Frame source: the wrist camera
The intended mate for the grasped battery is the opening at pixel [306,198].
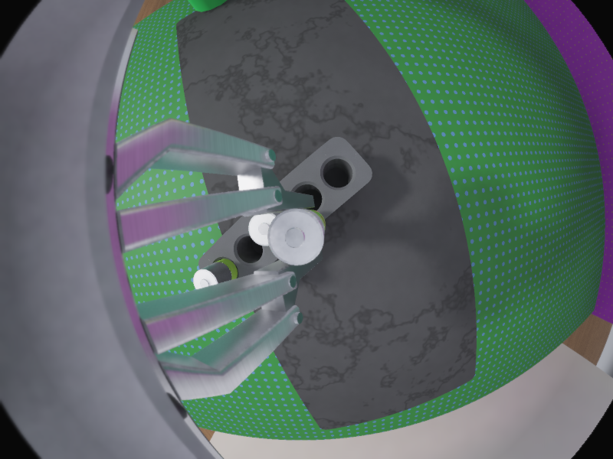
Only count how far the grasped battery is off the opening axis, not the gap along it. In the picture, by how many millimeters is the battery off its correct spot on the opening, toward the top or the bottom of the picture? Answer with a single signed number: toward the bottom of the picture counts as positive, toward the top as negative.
+18.2 mm

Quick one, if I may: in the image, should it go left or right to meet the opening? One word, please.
left

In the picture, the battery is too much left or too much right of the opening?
Too much right
